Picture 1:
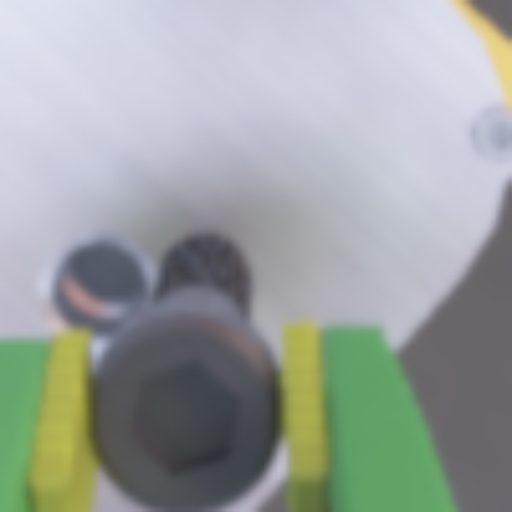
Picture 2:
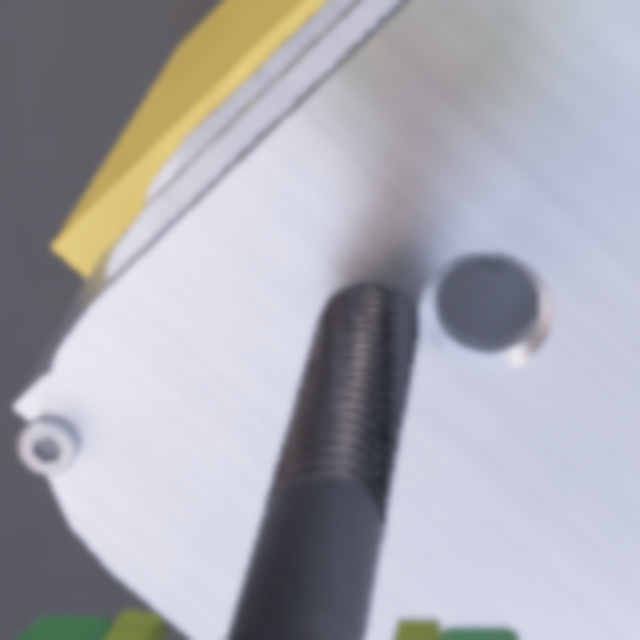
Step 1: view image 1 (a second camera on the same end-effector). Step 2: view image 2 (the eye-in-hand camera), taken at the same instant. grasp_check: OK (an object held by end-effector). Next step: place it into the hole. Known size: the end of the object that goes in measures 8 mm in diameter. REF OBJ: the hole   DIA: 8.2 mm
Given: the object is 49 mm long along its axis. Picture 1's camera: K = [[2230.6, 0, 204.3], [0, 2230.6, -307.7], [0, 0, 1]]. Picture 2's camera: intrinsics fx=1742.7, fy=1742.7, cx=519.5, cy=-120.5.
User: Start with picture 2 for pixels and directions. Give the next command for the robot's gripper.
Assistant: Shift the object 9 mm to the right and 2 mm toward the viewer. Then slide it straight in.

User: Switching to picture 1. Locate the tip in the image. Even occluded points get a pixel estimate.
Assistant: x=205, y=279

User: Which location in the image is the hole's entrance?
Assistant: x=98, y=293

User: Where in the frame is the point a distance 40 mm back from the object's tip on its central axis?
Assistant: x=189, y=387

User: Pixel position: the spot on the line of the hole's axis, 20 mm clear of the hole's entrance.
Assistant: x=79, y=342

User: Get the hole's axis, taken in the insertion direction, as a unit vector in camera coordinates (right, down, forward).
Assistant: [0.03, 0.09, 1.00]

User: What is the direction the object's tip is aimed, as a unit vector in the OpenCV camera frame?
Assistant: [0.03, 0.09, 1.00]

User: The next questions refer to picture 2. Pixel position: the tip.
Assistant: x=368, y=325

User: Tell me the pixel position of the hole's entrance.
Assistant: x=487, y=312

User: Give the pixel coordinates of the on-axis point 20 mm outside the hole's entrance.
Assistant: x=472, y=463

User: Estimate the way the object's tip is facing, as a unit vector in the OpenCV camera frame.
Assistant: [0.03, -0.25, 0.97]

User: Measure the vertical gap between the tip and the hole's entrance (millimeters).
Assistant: 1 mm

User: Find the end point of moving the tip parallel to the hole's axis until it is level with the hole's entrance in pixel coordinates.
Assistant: x=369, y=320

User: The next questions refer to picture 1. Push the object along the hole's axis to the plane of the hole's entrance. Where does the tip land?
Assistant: x=205, y=277
